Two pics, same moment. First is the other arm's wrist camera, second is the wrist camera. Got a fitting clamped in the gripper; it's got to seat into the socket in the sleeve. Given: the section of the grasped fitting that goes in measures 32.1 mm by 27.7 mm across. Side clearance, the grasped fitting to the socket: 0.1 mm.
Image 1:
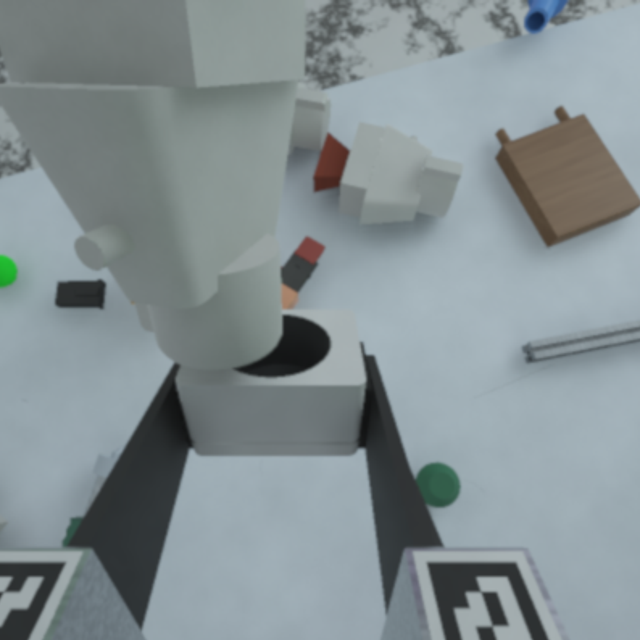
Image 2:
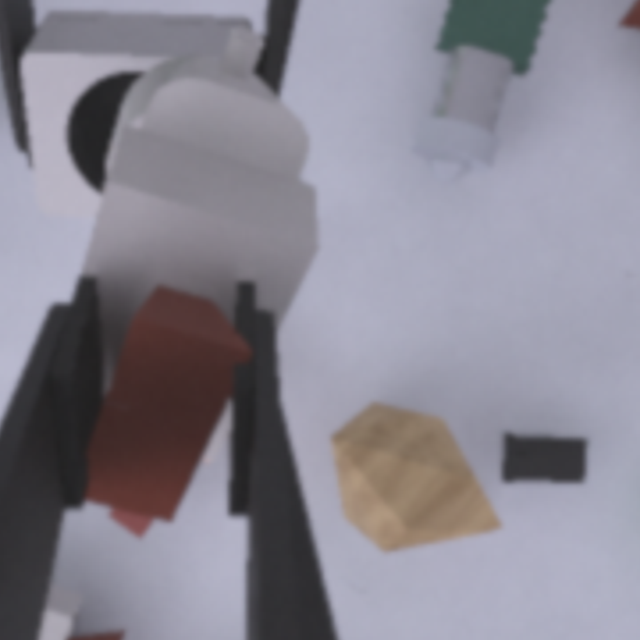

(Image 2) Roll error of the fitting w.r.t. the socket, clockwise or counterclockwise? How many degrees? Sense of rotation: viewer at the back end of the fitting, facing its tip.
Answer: Clockwise, 17°

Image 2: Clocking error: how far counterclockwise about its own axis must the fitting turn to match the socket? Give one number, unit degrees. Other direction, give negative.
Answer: 17

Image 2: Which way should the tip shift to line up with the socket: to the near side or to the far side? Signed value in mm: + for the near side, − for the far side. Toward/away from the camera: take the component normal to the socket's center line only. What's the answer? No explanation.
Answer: -8.1

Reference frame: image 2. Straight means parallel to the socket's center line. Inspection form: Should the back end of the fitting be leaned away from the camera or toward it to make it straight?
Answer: The back end should be leaned 2° toward the camera.

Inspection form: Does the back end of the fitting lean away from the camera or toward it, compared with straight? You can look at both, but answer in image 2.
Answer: The back end leans 2° away from the camera.

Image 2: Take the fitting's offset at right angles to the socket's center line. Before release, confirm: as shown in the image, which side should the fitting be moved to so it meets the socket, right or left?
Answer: Left
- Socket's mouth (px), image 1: [274, 342]
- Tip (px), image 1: [221, 335]
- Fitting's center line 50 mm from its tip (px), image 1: [181, 50]
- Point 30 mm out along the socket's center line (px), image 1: [266, 217]
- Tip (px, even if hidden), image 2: [197, 127]
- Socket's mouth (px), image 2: [138, 142]
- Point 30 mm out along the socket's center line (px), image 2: [120, 222]
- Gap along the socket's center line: 5.9 mm
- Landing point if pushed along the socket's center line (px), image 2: [198, 114]
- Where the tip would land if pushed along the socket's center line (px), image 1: [224, 357]
